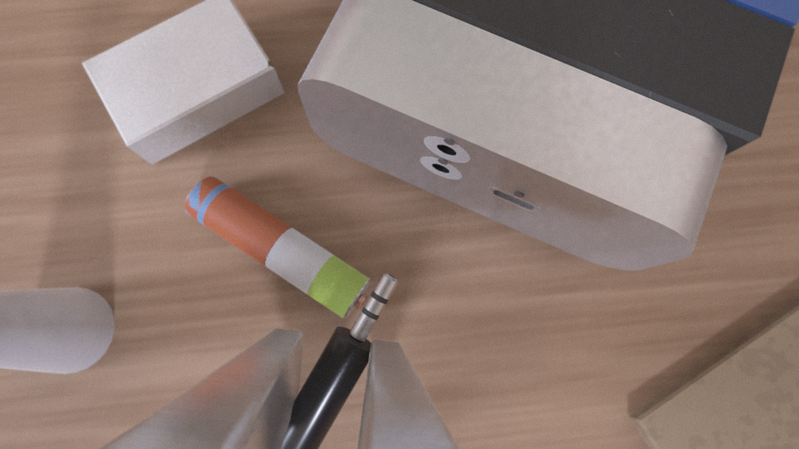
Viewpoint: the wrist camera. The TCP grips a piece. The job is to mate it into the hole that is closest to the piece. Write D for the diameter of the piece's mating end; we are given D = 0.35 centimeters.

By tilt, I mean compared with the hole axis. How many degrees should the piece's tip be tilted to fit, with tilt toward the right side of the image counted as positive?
-5°

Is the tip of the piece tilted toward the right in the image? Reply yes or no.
yes

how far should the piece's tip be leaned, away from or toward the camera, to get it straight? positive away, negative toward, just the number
+14°

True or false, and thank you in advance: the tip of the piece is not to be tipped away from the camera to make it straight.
False
